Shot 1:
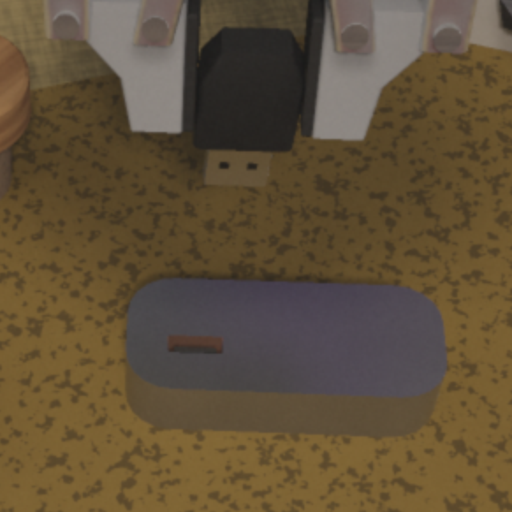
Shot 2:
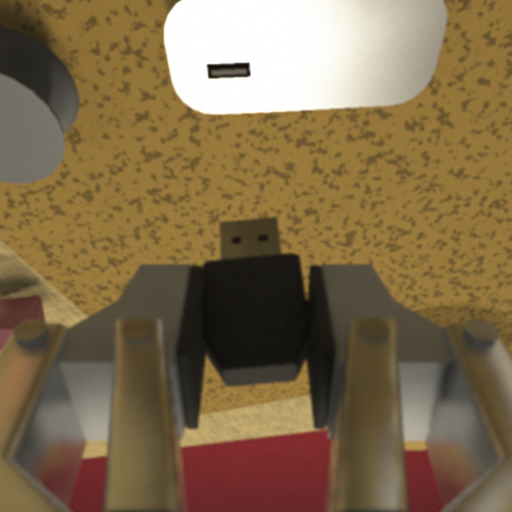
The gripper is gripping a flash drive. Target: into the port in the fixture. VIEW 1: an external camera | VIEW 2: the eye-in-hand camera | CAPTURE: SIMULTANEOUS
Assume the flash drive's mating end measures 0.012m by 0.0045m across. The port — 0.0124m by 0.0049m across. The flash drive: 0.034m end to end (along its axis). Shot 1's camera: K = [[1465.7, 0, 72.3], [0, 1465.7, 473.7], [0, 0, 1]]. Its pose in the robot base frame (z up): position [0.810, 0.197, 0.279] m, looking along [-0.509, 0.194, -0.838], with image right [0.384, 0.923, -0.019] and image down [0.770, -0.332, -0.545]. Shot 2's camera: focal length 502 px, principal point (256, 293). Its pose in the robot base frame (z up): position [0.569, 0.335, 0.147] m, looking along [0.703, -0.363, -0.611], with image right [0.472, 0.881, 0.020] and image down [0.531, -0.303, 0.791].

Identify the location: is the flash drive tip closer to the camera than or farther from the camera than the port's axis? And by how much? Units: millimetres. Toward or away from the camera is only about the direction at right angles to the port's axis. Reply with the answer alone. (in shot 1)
Closer, 3.0 mm
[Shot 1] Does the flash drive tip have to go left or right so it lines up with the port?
Left
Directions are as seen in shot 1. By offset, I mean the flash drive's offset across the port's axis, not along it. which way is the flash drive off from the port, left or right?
right
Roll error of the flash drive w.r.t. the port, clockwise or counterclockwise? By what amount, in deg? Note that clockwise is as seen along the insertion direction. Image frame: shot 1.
Counterclockwise, 2°
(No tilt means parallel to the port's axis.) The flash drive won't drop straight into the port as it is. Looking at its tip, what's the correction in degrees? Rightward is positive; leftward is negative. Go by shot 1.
+2°
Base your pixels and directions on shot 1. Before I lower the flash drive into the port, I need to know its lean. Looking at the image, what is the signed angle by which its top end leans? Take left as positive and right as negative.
-2°
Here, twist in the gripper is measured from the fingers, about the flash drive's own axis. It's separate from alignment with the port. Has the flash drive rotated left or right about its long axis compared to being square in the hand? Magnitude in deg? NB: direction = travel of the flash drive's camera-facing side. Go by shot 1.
Right, 4°
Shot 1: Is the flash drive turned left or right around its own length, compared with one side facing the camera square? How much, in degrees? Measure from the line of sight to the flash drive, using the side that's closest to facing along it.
Right, 9°
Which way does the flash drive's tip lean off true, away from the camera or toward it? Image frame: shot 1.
Away
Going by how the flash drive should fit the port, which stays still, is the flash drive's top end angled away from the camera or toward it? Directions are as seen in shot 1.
The top end is angled 2 degrees toward the camera.
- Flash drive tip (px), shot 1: (234, 177)
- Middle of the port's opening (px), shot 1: (195, 344)
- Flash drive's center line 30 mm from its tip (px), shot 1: (253, 60)
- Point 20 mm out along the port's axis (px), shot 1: (200, 286)
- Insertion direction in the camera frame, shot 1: [0.02, 0.54, 0.84]
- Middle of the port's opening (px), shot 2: (228, 70)
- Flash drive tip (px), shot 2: (249, 226)
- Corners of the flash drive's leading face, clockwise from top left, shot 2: (219, 221), (277, 215), (278, 230), (221, 235)
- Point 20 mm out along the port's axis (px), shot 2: (227, 112)
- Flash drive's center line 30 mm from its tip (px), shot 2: (258, 352)
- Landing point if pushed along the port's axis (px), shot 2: (246, 81)
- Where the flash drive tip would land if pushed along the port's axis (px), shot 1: (216, 356)
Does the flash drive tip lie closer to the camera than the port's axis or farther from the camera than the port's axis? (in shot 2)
Farther
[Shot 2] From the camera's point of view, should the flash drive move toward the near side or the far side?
Toward the near side.
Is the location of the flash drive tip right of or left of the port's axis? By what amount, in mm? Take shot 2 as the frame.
Right, 4.9 mm
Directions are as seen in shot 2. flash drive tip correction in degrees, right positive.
2
